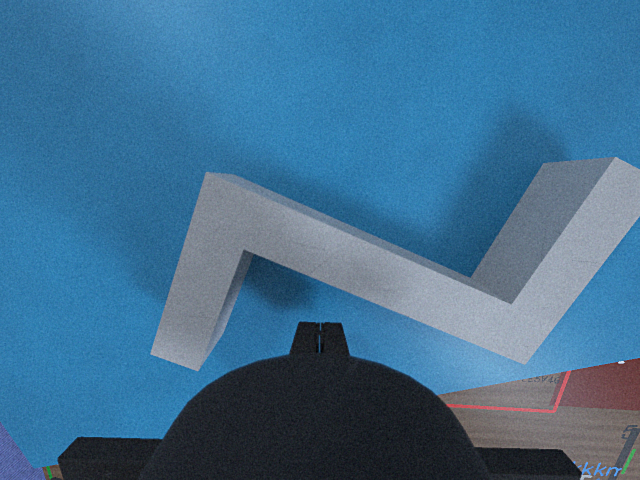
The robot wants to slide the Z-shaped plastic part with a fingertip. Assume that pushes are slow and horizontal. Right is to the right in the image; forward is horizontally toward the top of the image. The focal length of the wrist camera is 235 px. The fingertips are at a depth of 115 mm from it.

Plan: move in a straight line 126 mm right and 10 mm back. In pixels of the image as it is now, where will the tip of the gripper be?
[575, 355]

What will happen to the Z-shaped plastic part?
It slides along with almost no turn.
